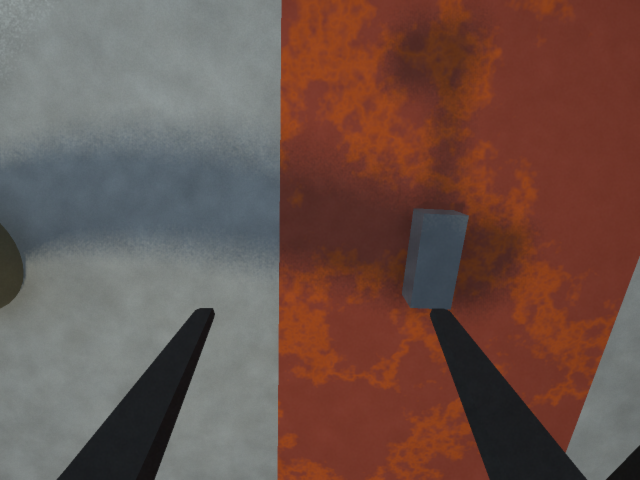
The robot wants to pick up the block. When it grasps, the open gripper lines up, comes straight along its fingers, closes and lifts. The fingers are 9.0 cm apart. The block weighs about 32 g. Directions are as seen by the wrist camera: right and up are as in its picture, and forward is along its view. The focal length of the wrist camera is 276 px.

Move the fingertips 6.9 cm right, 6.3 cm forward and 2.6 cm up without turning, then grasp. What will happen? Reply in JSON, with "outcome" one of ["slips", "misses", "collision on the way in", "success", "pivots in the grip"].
{"outcome": "success"}

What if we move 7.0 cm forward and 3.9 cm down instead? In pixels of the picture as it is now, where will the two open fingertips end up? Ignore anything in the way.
(254, 342) and (388, 343)

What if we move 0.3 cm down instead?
(214, 318) and (430, 319)

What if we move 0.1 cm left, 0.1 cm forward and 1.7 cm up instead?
(213, 270) and (428, 270)

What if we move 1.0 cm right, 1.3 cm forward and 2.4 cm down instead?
(247, 356) and (441, 356)

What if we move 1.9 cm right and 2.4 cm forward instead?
(270, 298) and (450, 299)

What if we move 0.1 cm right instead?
(217, 310) and (434, 311)

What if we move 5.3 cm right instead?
(341, 310) and (558, 311)
